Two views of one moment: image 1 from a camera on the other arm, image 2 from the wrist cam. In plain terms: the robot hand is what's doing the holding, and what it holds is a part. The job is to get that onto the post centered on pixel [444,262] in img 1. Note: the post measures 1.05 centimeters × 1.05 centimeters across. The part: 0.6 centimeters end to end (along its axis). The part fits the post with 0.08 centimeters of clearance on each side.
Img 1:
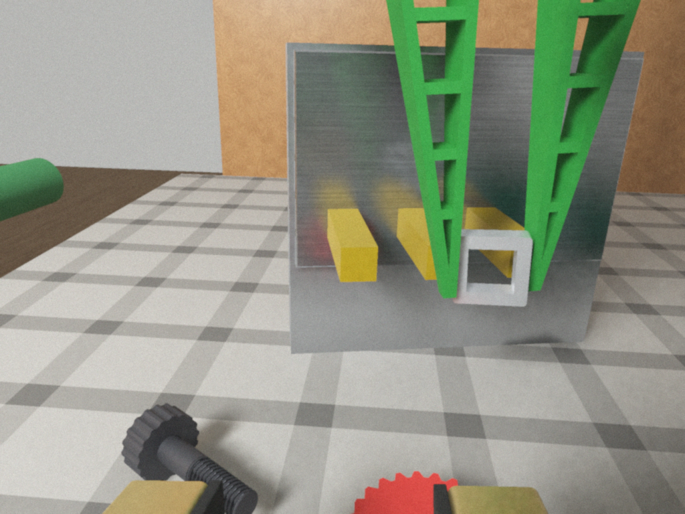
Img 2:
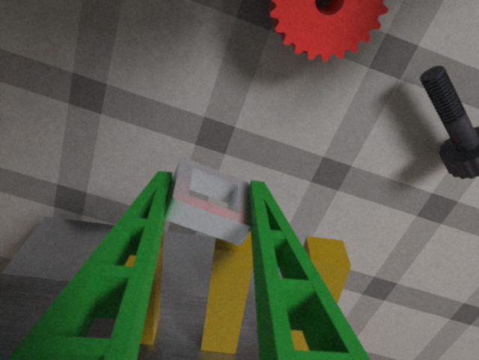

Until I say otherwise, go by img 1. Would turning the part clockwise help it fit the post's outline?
Yes.

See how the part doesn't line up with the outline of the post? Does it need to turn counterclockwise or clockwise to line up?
clockwise

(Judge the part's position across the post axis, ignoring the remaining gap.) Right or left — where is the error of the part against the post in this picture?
Right

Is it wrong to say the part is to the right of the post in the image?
No

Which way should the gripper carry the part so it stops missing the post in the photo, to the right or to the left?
It should carry it to the left.

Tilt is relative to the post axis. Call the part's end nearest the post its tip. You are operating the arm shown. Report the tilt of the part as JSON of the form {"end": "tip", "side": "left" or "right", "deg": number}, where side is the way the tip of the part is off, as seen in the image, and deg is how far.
{"end": "tip", "side": "right", "deg": 17}

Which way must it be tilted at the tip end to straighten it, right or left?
left

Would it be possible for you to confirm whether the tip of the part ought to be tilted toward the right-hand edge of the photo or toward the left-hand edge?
It ought to be tilted toward the left-hand edge.

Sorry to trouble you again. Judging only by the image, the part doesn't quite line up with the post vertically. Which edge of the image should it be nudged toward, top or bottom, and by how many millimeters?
Bottom, 3.8 mm
